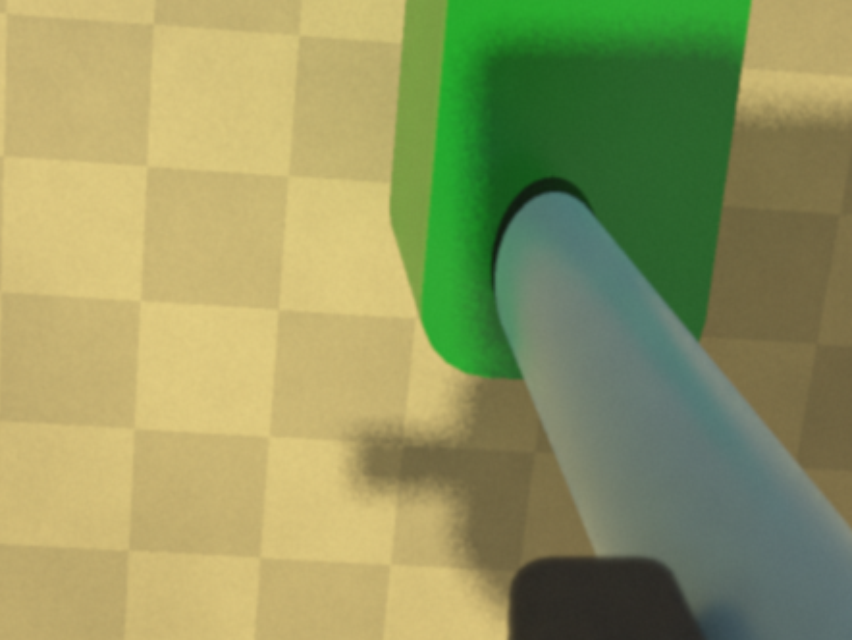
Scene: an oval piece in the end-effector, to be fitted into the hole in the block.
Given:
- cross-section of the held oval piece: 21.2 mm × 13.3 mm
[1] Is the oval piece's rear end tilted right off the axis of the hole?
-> No

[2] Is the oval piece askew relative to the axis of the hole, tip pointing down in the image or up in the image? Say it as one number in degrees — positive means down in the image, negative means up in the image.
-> 1

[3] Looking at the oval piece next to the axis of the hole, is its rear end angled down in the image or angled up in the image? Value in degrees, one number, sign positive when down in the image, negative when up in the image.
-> -1

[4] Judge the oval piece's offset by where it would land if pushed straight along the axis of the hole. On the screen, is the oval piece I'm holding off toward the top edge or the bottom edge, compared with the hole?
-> top

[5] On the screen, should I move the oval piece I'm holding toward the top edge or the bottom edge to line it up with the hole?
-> bottom

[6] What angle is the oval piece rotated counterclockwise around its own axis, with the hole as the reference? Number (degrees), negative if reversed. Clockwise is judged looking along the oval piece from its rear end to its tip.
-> 4

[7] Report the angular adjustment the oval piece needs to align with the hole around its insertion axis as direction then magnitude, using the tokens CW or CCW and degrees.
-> CW 4

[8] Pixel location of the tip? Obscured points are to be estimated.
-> (551, 279)

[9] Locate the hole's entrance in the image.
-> (545, 259)

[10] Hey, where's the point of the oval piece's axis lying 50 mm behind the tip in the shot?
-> (657, 462)

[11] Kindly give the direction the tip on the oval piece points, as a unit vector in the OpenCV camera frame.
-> [0.00, -0.22, 0.97]

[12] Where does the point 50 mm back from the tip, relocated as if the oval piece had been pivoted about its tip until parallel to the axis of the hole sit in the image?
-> (677, 471)

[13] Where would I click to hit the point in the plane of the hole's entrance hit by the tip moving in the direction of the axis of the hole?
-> (533, 252)
